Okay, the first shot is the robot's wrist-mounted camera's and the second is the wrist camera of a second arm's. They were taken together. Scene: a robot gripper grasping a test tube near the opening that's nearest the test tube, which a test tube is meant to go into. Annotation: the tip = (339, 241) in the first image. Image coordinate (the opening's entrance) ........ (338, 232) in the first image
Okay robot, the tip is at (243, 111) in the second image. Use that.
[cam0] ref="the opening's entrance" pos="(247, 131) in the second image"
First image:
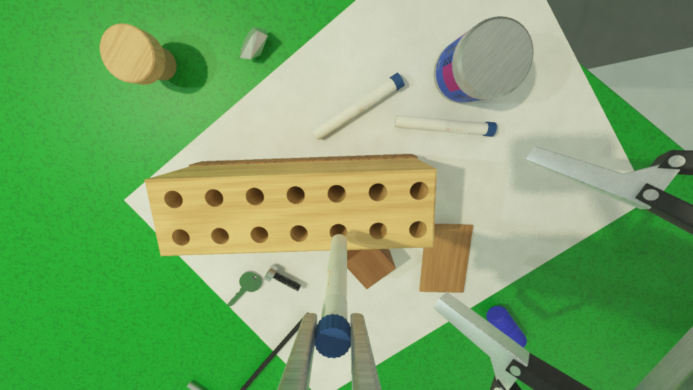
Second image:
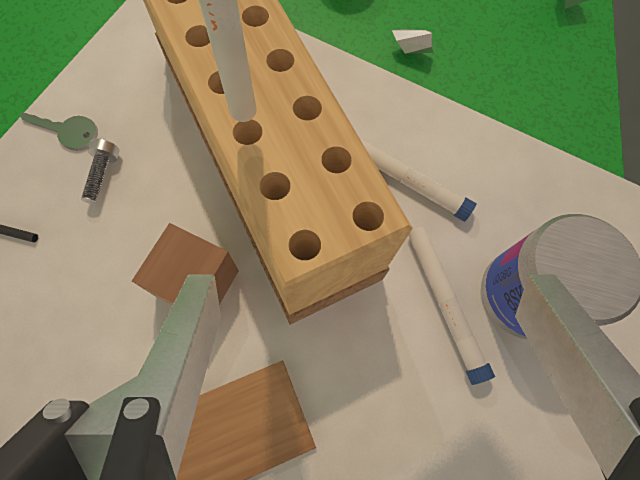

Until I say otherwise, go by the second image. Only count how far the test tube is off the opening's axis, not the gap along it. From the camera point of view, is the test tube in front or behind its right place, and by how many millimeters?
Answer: In front, 1 mm
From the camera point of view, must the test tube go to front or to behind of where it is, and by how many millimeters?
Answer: To behind, 1 mm
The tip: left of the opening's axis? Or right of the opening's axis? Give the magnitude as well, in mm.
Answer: 0 mm
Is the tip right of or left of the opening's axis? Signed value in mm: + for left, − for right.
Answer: 0
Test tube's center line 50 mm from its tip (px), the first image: (336, 287)
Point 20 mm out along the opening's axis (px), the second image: (240, 99)
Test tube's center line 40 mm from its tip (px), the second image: (223, 22)
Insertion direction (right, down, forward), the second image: [-0.02, 0.32, 0.95]
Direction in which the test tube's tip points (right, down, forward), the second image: [-0.02, 0.32, 0.95]
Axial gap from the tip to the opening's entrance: 14 mm
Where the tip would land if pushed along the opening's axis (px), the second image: (248, 133)
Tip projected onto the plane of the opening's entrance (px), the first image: (339, 232)
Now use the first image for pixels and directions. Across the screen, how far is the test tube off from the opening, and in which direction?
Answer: 1 mm to the right
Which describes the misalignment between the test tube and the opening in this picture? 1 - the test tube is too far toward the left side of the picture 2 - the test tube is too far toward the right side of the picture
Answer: 2
